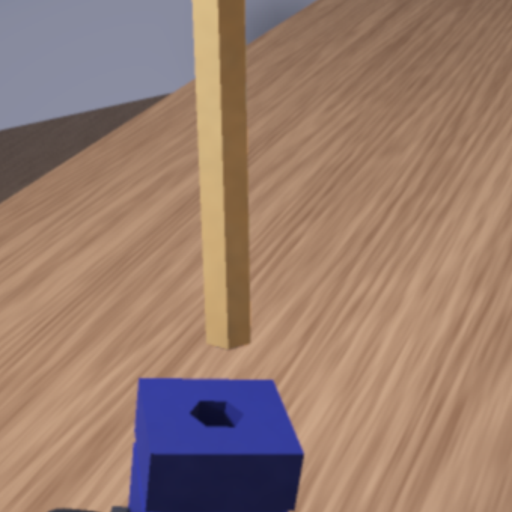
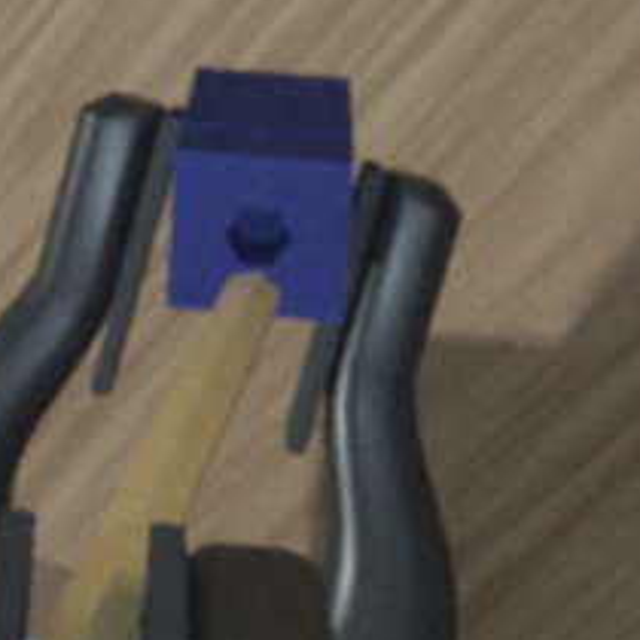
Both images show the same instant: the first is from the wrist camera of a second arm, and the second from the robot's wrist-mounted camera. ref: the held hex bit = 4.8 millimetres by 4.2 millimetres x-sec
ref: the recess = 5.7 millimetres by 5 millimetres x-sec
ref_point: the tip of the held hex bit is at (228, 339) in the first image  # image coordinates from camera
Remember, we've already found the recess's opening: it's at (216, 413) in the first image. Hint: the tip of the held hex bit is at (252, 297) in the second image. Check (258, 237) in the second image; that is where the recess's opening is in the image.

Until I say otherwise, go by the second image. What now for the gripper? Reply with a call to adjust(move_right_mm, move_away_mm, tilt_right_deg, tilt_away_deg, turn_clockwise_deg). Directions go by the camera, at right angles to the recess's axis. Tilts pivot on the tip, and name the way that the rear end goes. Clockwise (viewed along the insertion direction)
adjust(0.0, -1.7, 8, -1, 19)
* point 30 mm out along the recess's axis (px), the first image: (252, 124)
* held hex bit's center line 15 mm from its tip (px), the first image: (224, 192)
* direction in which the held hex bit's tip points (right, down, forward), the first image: [0.05, 0.90, 0.43]
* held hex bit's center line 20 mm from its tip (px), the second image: (201, 403)
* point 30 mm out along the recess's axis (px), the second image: (244, 387)
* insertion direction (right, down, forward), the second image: [0.14, -0.26, 0.96]
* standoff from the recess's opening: 9 mm
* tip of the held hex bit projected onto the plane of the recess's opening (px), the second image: (256, 255)
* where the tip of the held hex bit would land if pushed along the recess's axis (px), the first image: (218, 422)
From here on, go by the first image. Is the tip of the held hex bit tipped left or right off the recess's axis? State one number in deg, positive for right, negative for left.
8
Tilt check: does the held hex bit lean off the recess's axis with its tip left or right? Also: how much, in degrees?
8 deg right
